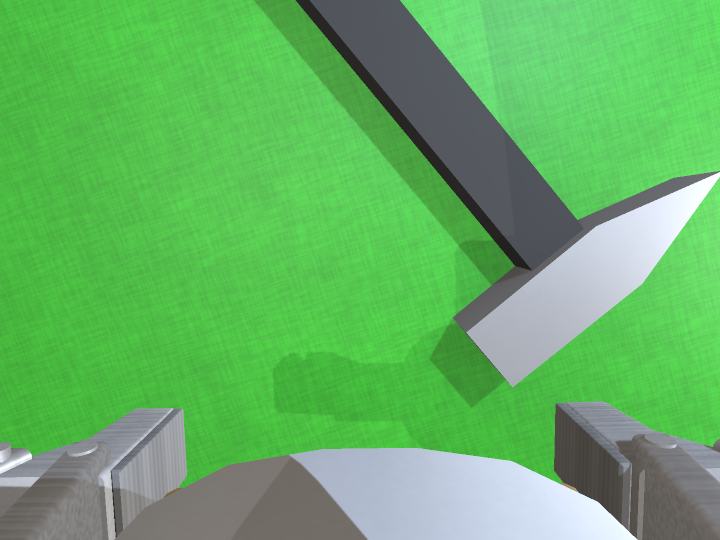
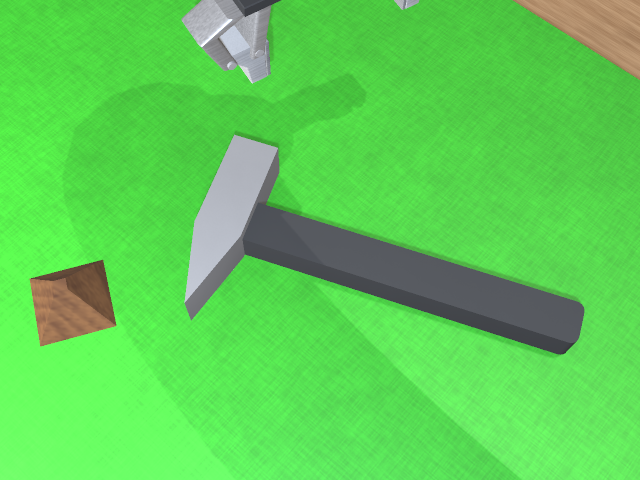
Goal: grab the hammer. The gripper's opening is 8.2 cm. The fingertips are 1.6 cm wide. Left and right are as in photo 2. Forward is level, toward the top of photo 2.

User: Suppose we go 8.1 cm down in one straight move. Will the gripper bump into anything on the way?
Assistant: Yes
